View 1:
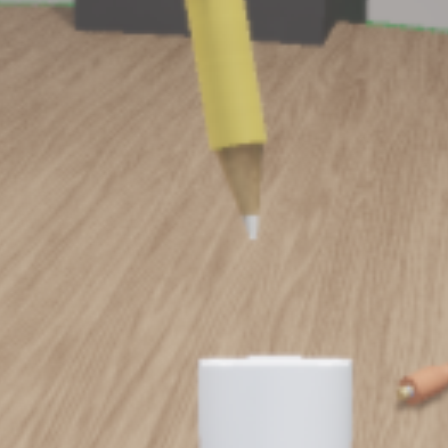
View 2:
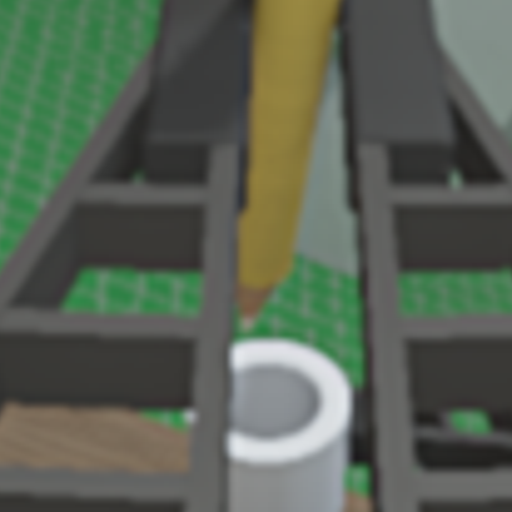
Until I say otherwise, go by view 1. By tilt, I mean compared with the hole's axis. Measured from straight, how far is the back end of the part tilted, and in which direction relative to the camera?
4°, toward the camera

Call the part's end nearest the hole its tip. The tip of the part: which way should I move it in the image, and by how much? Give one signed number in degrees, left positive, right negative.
9°

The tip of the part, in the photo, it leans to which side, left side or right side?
right

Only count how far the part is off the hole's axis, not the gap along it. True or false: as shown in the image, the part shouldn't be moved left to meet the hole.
True

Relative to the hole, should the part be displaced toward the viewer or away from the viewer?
Toward the viewer

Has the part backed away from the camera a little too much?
Yes

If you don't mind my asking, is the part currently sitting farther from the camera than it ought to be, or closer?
farther
